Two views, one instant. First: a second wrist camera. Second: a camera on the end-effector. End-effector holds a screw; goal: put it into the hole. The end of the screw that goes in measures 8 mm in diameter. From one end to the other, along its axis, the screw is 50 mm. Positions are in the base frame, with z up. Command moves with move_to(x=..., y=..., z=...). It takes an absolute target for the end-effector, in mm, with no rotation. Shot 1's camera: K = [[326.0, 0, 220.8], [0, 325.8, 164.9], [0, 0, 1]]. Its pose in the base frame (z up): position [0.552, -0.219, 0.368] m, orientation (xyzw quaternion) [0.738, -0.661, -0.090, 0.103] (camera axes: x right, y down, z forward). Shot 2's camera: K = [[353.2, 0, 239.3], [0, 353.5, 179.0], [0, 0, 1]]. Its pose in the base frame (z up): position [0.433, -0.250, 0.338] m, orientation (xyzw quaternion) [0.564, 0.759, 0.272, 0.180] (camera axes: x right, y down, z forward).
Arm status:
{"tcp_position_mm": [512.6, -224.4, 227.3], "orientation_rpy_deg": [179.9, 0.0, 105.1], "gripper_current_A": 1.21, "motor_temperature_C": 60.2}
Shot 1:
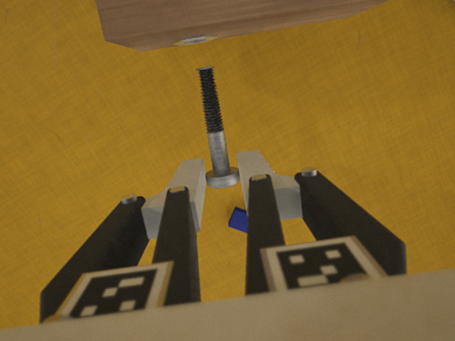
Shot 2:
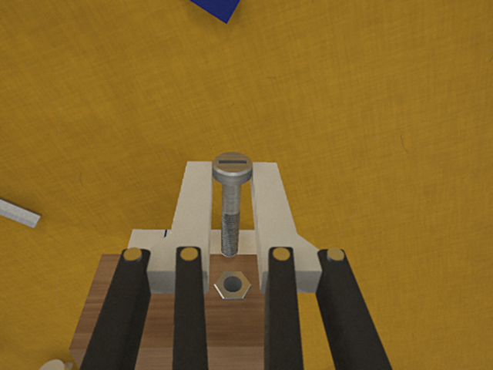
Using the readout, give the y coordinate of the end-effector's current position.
-224.4
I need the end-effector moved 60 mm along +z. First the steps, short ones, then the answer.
Now at [512.6, -224.4, 227.3]
Move by [0.0, 0.0, 60.0]
x: 512.6 + 0.0 = 512.6
y: -224.4 + 0.0 = -224.4
z: 227.3 + 60.0 = 287.3
Answer: move_to(x=512.6, y=-224.4, z=287.3)
